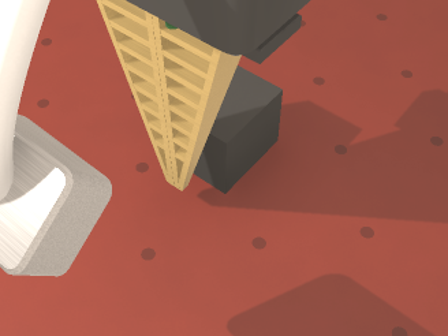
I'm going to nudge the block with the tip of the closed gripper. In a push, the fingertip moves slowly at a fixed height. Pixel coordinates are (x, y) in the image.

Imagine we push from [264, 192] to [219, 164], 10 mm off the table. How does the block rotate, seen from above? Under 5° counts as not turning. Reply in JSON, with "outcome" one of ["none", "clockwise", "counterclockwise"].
{"outcome": "clockwise"}
